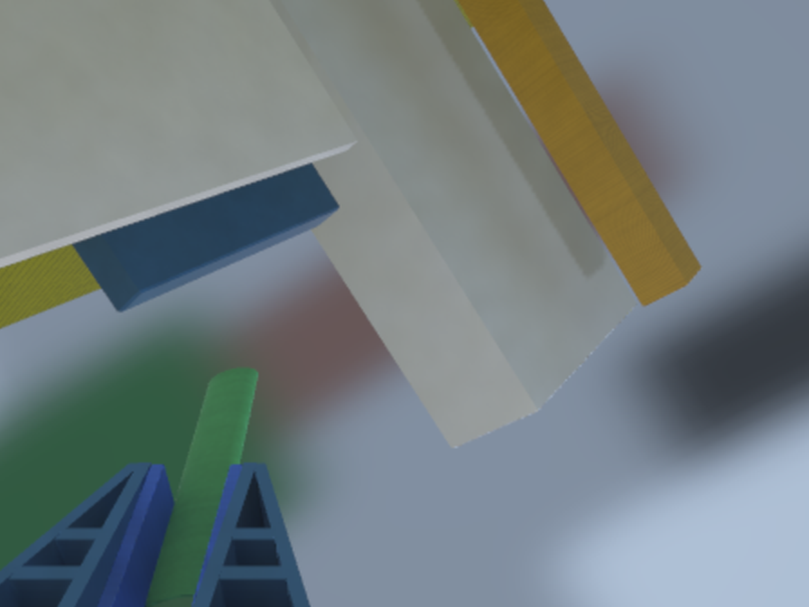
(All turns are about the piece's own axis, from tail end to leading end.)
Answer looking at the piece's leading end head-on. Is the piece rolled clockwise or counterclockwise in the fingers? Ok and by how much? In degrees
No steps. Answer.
18° clockwise

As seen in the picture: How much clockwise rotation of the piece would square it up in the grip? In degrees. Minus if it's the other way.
+18
